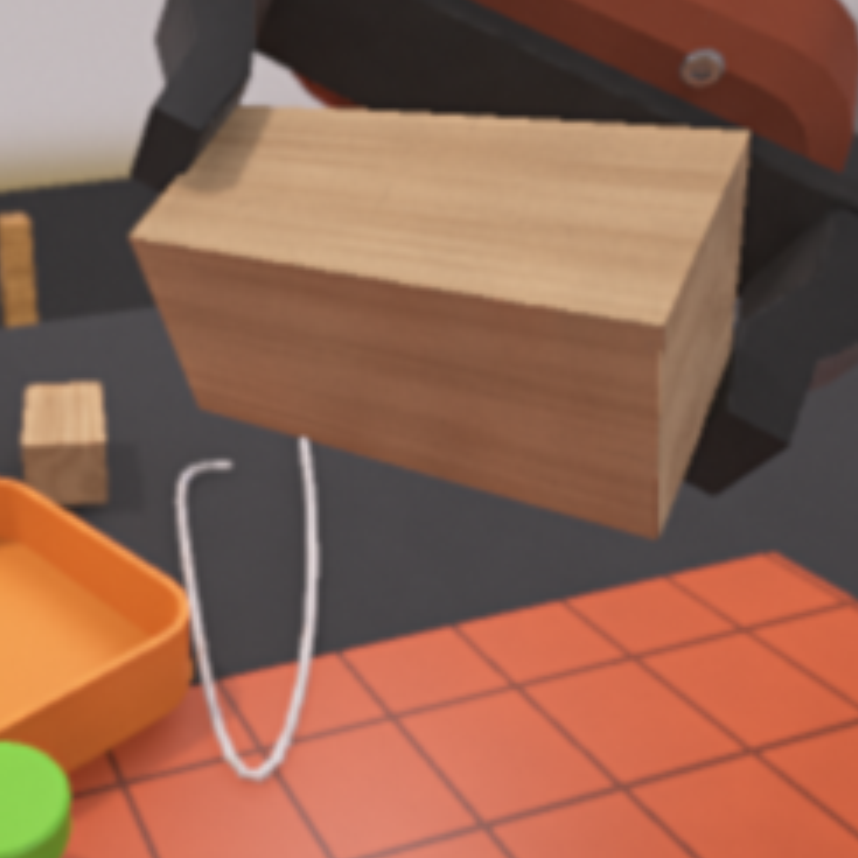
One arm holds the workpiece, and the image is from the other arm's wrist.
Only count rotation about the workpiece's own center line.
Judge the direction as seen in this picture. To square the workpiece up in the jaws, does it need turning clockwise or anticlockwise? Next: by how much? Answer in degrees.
clockwise, 32°
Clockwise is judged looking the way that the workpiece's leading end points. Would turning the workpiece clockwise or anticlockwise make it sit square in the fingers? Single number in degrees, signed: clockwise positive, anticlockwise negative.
-32
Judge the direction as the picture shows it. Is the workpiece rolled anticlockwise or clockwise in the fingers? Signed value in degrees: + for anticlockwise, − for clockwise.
+32
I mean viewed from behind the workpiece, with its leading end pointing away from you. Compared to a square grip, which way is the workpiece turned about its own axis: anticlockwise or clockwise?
clockwise
